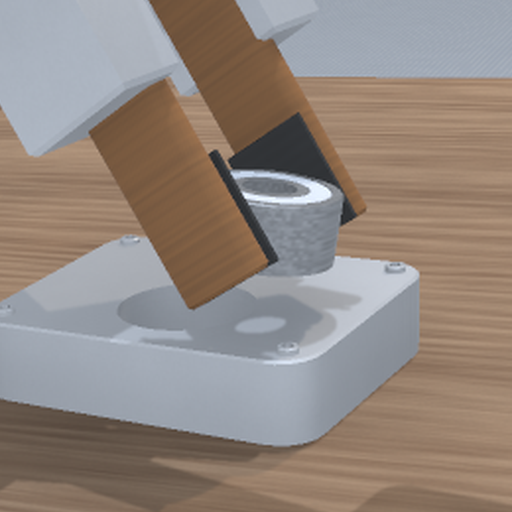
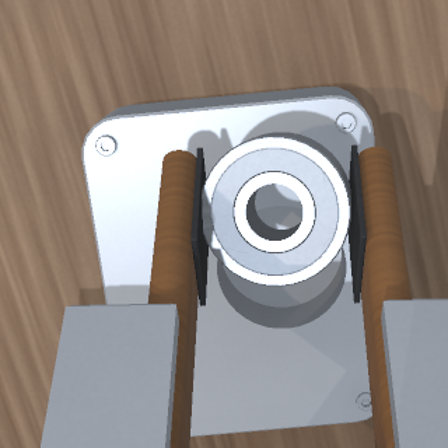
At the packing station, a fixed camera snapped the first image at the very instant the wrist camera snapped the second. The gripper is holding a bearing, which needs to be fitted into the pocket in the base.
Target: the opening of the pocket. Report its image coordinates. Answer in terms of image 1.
(186, 306)

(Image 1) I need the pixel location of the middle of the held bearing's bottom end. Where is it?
(260, 254)

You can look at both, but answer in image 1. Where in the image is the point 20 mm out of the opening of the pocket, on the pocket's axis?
(181, 205)

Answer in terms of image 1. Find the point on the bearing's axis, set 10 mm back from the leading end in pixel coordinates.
(267, 201)

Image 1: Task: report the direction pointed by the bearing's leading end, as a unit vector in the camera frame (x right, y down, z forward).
[-0.07, 0.90, 0.43]

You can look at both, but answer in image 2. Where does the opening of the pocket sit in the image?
(281, 268)

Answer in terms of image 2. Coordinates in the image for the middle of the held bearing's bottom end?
(281, 203)

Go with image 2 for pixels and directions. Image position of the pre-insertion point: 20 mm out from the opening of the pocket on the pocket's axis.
(282, 302)

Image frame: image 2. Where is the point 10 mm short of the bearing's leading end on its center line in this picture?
(276, 210)

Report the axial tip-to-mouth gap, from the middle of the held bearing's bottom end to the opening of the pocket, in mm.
12.5

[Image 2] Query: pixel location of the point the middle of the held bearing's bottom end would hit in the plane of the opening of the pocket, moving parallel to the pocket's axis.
(281, 188)

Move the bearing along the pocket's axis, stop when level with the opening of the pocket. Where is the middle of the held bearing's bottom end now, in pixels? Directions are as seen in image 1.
(262, 318)

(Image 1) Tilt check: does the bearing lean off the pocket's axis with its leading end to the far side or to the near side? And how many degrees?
1.4° to the near side

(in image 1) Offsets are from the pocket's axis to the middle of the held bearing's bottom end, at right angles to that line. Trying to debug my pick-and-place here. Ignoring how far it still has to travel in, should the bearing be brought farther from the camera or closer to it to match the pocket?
Farther

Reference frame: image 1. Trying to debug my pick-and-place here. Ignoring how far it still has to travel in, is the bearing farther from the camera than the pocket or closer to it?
Closer

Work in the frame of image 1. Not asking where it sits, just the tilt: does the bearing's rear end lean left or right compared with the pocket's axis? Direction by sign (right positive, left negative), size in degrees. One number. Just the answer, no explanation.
8.9
